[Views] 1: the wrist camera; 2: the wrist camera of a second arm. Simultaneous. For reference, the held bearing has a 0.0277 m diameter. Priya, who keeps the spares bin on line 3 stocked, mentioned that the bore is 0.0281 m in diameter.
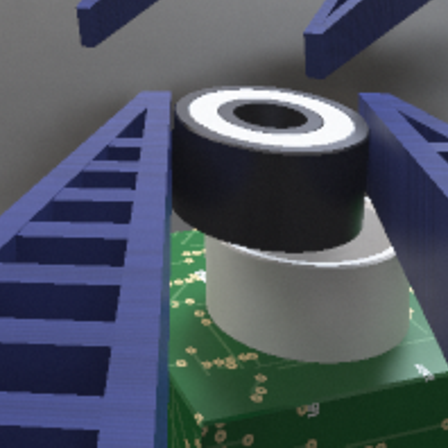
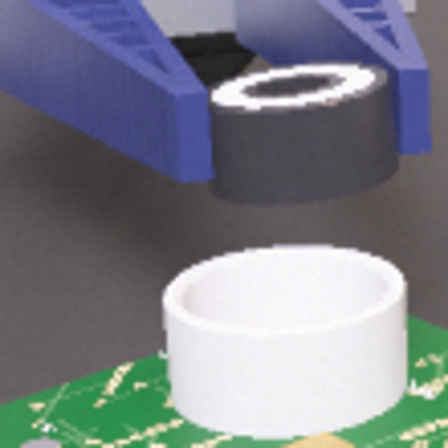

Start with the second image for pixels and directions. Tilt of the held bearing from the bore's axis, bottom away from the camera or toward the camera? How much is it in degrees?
toward, 1.3 degrees
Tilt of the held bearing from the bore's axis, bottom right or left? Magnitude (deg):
right, 4.3 degrees
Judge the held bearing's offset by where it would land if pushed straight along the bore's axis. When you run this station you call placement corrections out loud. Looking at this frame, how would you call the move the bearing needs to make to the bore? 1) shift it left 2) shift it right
1
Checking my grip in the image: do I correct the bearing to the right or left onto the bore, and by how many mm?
Left, 3.7 mm
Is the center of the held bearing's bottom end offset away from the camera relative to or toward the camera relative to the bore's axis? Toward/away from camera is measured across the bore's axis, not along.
away
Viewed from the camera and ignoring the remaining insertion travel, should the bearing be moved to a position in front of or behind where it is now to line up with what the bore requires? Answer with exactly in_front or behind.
in_front
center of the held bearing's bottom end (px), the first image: (264, 205)
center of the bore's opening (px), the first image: (304, 220)
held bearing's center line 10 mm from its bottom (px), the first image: (268, 139)
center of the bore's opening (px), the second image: (284, 285)
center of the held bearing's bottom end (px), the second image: (305, 176)
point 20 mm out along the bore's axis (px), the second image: (276, 144)
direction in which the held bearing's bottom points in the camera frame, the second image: [0.11, 0.96, 0.26]
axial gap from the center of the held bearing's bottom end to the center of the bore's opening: 9.6 mm
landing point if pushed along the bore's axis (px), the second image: (308, 238)
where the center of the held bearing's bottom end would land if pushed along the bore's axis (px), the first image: (264, 269)
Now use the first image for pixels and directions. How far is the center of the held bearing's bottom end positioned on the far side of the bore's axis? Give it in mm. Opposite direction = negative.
-18.3
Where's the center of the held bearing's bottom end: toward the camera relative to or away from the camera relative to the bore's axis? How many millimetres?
toward, 18.3 mm
